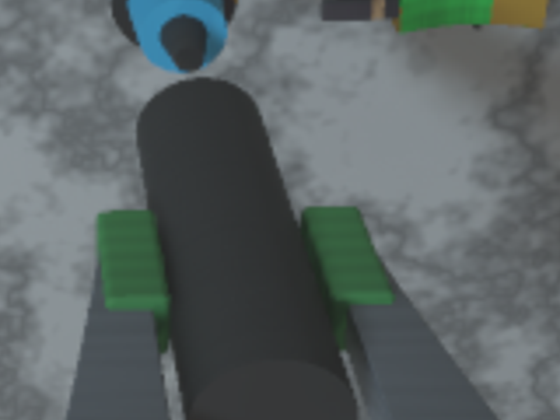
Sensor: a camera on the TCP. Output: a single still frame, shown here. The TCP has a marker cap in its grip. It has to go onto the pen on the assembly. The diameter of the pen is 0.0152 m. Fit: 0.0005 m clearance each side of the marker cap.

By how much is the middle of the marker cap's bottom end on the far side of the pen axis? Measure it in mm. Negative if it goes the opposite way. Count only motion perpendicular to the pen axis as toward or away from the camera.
4.6
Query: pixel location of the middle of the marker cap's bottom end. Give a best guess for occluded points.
(198, 129)
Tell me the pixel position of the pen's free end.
(189, 59)
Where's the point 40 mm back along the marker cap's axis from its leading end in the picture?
(251, 338)
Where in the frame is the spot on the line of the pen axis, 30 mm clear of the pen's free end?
(222, 185)
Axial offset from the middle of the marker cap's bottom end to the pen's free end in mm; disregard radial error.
11.2 mm
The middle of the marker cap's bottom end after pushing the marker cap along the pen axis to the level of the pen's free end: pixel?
(188, 86)
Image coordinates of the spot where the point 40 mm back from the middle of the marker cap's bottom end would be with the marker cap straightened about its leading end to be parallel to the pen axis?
(250, 335)
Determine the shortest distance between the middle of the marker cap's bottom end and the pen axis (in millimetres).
4.7 mm
